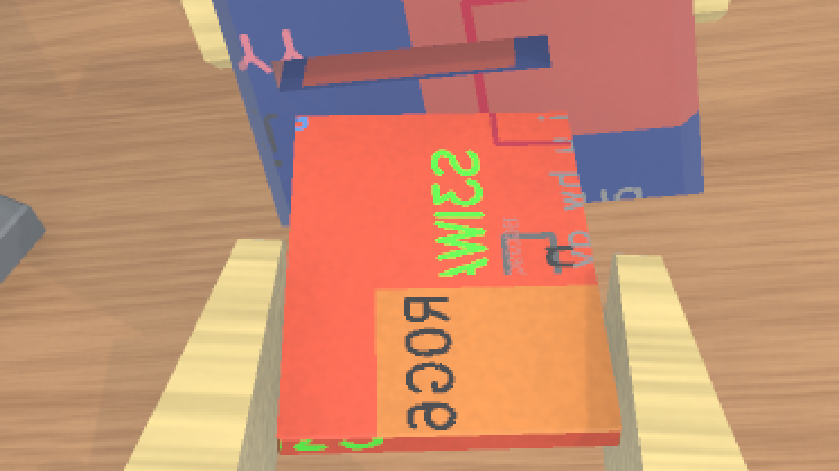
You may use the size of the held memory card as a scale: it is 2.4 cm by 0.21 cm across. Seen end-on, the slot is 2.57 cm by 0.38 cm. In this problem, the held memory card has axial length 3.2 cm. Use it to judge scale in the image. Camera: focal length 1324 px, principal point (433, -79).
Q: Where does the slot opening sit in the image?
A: (409, 64)
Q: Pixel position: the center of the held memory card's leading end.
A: (432, 120)
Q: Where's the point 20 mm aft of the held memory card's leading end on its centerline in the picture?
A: (442, 303)
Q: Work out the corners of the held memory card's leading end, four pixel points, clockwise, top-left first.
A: (296, 114), (566, 110), (564, 127), (297, 131)
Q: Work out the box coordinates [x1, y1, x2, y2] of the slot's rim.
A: [269, 34, 551, 92]
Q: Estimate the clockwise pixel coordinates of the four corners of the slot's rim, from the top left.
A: (269, 61), (547, 34), (551, 66), (278, 92)
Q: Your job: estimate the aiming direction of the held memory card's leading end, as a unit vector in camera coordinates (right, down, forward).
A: [-0.04, -0.58, 0.82]
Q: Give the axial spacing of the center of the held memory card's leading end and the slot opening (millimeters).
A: 5.5
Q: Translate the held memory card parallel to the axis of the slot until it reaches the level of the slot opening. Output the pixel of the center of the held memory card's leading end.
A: (434, 80)
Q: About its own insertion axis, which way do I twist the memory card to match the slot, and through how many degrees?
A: Counterclockwise, through 10 degrees.
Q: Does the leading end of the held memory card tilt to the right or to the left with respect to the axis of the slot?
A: left
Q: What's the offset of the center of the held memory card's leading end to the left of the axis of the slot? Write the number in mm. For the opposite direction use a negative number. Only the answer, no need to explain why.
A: -2.3
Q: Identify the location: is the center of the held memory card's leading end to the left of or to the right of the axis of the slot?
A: right
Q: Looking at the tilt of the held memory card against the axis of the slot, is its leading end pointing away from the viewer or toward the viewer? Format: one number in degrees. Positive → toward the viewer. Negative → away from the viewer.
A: +1
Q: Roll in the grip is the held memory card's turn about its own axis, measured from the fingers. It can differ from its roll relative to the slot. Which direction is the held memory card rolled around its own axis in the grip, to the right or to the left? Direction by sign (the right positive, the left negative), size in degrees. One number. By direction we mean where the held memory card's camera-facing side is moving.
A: 0
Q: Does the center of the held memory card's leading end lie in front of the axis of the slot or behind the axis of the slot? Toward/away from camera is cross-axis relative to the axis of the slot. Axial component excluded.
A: behind
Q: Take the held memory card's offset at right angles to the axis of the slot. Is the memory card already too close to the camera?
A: No
